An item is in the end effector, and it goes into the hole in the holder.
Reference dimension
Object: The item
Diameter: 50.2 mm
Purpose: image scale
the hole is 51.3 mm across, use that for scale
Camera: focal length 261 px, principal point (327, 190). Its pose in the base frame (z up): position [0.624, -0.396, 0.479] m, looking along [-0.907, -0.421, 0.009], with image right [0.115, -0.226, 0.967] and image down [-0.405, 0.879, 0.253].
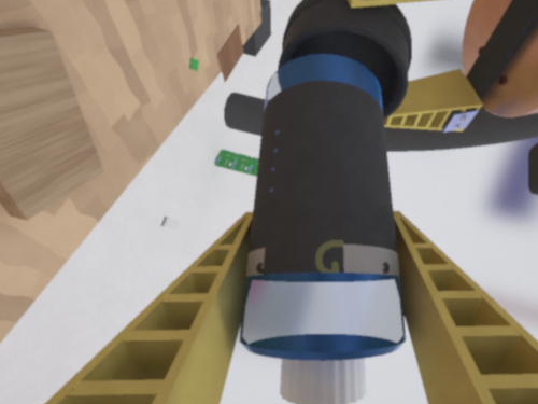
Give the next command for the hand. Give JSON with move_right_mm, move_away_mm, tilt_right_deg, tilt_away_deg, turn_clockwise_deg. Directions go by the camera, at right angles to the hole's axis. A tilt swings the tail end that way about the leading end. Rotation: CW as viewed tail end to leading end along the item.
{"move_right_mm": 6.9, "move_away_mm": -0.2, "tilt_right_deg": -9, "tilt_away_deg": -2, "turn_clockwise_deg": 0}
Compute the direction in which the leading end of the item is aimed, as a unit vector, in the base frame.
[0.03, -0.97, -0.23]
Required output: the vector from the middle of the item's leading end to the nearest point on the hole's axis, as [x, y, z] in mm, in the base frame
[0.2, -0.6, 6.9]
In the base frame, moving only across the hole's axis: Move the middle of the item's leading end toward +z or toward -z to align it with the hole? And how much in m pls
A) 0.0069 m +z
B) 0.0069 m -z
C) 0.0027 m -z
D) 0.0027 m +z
A
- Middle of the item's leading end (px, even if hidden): (323, 99)
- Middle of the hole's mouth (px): (340, 88)
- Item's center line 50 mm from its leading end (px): (323, 205)
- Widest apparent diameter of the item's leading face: 105 px
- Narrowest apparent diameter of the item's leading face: 74 px
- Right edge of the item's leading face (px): (373, 102)
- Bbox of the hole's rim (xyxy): [285, 34, 398, 125]
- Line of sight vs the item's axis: 49°
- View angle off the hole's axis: 44°
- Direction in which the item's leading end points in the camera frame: [0.00, -0.93, 0.38]
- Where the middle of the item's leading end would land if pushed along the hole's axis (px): (326, 86)
